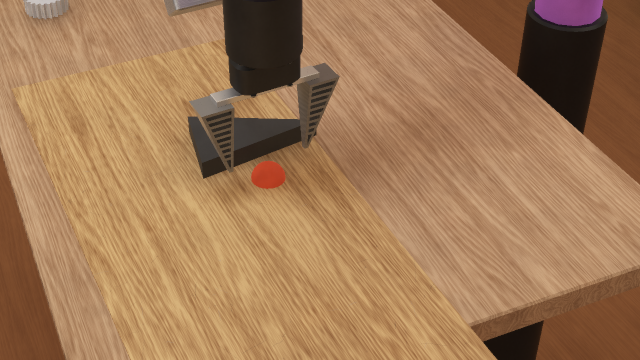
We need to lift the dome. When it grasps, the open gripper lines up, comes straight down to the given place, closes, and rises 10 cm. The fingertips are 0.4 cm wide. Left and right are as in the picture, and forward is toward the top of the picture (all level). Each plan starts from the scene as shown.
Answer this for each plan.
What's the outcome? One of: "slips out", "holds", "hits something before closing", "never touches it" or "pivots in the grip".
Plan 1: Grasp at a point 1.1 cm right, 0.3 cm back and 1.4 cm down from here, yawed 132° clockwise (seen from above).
slips out
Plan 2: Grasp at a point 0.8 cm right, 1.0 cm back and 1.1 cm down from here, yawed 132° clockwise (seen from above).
slips out
